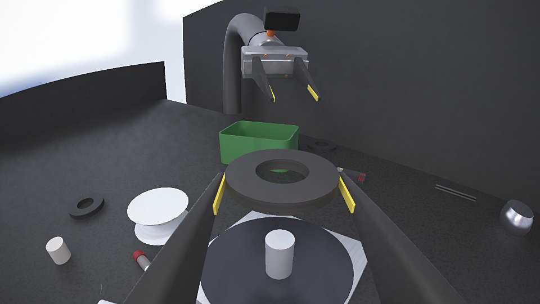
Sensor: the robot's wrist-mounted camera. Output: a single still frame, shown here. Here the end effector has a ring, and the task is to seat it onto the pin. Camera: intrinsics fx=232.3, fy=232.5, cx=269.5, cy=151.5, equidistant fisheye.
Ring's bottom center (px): (282, 181)
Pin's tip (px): (280, 239)
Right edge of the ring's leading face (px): (336, 182)
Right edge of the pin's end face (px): (294, 239)
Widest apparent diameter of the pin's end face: 29 px
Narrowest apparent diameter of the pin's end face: 20 px
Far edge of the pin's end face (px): (280, 229)
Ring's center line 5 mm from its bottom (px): (282, 173)
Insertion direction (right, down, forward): [0.00, 0.92, 0.38]
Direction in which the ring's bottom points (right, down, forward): [-0.01, 0.92, 0.39]
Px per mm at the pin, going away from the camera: 1.0
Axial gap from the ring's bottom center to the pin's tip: 50.5 mm

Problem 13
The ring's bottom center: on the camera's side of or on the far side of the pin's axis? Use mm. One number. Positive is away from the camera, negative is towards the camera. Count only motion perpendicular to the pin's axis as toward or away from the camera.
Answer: -4.0

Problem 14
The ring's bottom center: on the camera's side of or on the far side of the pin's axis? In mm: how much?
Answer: 4.0 mm to the camera's side

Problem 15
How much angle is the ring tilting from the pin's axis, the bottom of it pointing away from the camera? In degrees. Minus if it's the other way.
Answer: 0.0
